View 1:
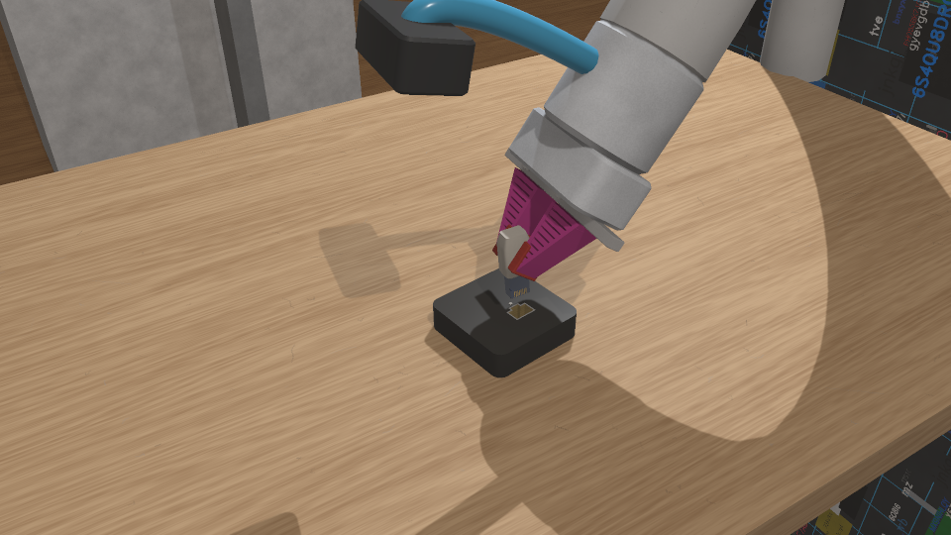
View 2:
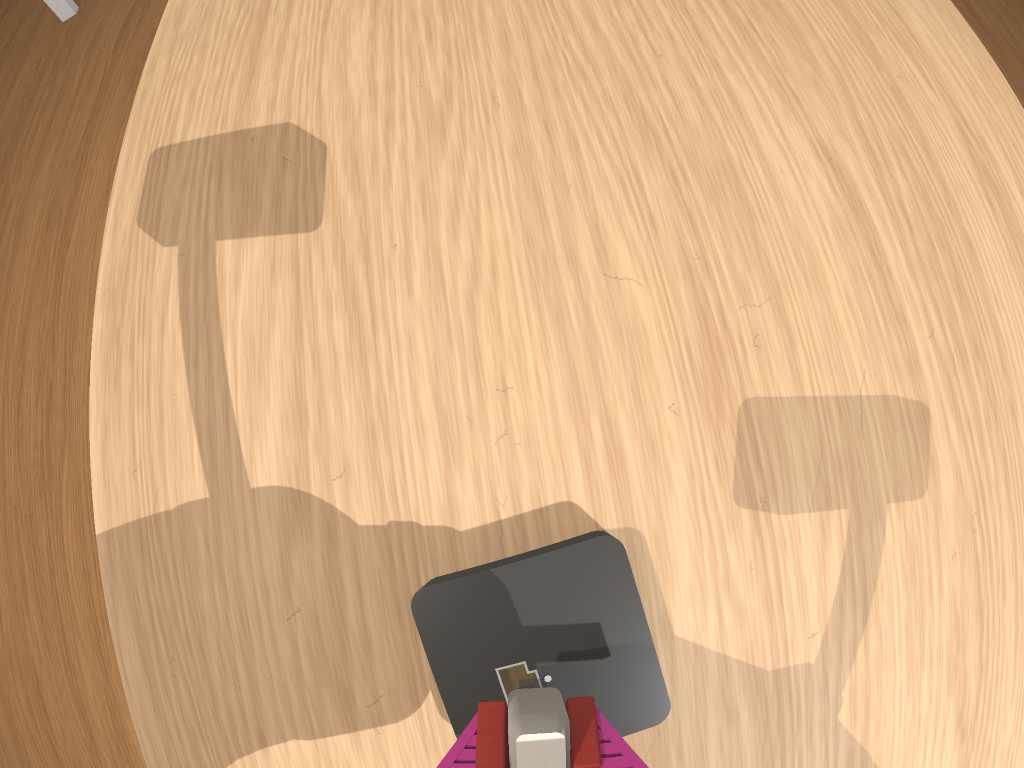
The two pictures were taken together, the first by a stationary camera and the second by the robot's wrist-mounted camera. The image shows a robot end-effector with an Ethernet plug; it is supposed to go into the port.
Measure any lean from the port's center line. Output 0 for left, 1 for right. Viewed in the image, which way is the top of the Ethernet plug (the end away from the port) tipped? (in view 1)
0

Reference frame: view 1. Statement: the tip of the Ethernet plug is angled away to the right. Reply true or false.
true

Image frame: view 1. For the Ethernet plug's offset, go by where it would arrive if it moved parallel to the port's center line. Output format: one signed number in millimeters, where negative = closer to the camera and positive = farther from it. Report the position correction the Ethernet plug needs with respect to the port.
-4

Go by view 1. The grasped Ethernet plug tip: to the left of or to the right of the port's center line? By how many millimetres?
2 mm left

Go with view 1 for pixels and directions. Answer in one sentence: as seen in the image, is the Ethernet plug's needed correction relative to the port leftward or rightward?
Its needed correction is rightward.

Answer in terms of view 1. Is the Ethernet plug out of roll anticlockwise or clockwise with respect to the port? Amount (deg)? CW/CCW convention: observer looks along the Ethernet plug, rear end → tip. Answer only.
14° clockwise

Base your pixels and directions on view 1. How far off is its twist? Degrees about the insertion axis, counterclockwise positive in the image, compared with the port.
-14
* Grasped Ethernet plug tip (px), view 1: (517, 292)
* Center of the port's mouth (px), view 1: (521, 311)
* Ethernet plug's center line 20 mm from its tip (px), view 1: (515, 262)
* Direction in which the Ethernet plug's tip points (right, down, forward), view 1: [0.09, 0.82, 0.56]
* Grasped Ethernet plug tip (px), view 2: (532, 698)
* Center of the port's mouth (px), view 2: (517, 686)
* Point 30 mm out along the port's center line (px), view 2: (512, 732)
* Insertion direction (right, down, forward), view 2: [0.04, 0.19, 0.98]
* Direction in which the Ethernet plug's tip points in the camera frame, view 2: [-0.01, 0.26, 0.96]
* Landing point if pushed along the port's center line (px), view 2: (532, 685)
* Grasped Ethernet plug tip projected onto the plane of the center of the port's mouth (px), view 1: (517, 307)

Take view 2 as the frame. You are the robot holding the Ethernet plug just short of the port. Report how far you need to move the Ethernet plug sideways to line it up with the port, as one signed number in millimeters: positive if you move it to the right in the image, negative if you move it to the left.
-4 mm

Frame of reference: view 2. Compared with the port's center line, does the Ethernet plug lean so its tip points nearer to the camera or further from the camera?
Further

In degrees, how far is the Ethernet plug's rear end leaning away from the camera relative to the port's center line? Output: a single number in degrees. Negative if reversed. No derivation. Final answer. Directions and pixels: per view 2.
-4
